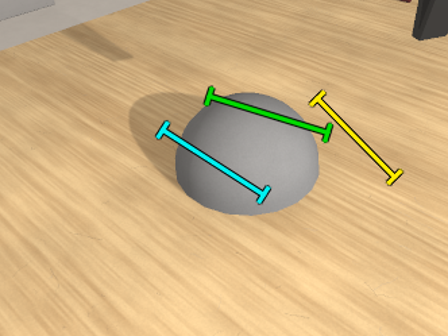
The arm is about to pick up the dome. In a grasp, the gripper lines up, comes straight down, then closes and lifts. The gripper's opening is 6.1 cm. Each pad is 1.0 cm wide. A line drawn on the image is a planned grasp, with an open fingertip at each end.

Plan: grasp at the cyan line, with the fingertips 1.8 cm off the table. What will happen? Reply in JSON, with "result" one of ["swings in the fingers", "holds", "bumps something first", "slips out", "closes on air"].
{"result": "slips out"}
